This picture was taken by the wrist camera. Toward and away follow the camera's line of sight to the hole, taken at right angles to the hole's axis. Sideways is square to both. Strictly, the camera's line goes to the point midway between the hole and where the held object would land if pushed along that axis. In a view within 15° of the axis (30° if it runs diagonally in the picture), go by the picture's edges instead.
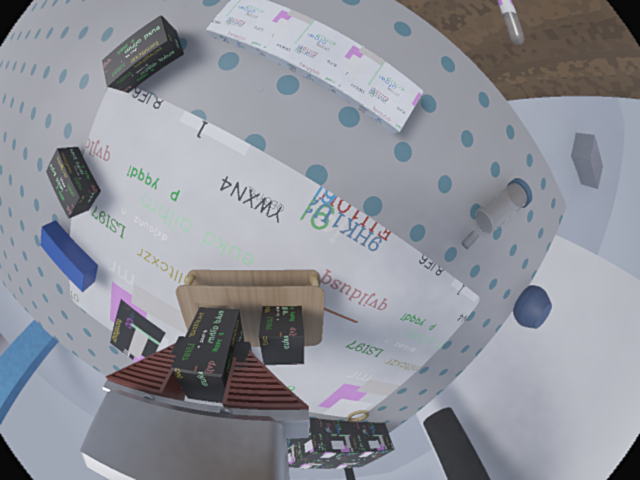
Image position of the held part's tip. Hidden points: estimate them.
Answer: (222, 323)
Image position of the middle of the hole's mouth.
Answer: (218, 321)
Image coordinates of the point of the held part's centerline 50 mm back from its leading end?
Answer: (203, 387)
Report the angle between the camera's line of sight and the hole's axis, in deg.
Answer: 43°
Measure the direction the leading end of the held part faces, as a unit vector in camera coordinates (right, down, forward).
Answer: [-0.13, -0.33, 0.94]
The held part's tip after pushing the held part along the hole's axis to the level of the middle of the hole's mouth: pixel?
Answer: (226, 312)
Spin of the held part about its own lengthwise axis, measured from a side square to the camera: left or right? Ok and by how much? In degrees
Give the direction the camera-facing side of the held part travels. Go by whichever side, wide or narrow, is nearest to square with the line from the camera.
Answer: Left, 24°
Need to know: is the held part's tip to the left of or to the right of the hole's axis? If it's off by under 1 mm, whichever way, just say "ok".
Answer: Right
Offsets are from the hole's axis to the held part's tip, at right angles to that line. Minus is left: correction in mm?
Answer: -3.1 mm
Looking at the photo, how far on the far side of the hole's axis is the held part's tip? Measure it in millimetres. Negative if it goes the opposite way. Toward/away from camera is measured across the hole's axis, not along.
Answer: -10.6
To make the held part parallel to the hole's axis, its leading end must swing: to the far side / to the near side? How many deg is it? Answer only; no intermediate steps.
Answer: Near side, 1°
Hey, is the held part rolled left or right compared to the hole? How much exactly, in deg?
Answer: Right, 1°
